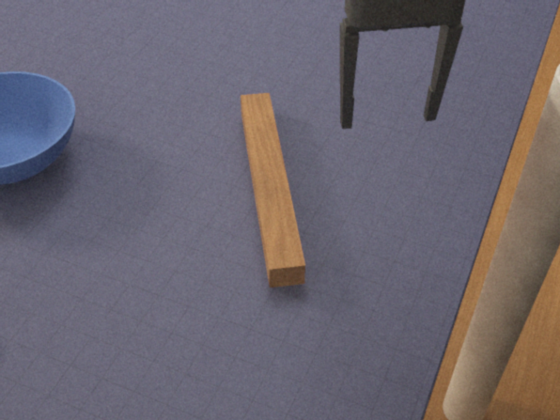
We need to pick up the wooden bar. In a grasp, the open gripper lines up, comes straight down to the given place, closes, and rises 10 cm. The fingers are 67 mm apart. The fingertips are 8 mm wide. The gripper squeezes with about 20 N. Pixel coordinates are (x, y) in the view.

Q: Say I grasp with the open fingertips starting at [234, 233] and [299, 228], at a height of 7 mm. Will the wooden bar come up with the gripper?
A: Yes
